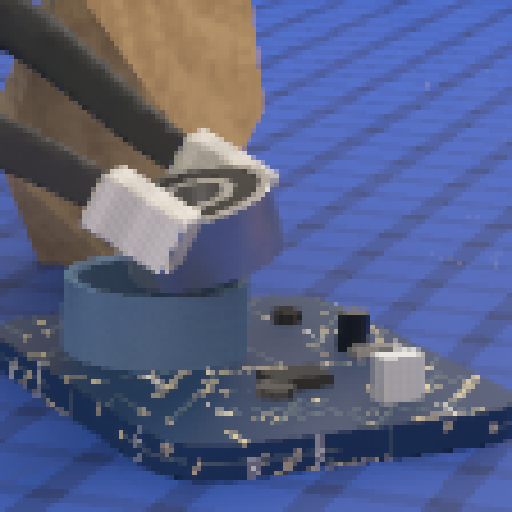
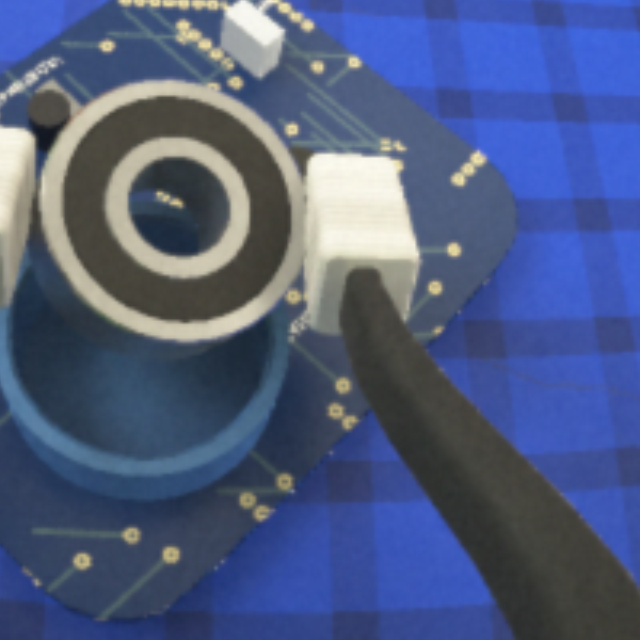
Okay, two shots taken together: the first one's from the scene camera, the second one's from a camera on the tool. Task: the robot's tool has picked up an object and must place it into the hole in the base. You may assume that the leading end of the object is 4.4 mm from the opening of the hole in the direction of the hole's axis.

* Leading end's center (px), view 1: (207, 257)
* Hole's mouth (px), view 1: (156, 275)
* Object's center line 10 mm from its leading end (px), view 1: (195, 203)
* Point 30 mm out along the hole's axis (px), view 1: (162, 103)
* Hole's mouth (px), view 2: (140, 331)
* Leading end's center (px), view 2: (152, 236)
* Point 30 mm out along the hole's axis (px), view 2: (142, 198)
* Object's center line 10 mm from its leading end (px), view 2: (175, 210)
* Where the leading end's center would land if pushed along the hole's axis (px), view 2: (152, 253)
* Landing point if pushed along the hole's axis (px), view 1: (206, 282)
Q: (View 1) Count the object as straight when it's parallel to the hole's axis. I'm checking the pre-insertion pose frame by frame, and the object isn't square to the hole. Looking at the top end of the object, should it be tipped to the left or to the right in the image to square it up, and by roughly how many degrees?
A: To the right, about 14.1°
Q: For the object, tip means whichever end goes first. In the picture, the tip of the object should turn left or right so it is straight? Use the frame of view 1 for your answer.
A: left
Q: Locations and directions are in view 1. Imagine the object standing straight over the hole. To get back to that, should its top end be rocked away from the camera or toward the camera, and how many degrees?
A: Away from the camera, 8.4 degrees.
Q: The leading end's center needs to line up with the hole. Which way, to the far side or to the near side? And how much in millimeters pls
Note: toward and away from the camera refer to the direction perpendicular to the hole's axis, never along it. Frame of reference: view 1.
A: Far side, 4.0 mm
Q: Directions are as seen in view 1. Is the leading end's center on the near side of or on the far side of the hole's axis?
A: Near side
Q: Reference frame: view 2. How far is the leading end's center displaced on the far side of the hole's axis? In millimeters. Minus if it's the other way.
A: 9.4
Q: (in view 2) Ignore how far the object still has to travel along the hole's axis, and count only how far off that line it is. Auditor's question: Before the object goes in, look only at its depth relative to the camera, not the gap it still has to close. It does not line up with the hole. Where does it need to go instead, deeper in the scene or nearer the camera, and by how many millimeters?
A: Nearer the camera, 9.4 mm
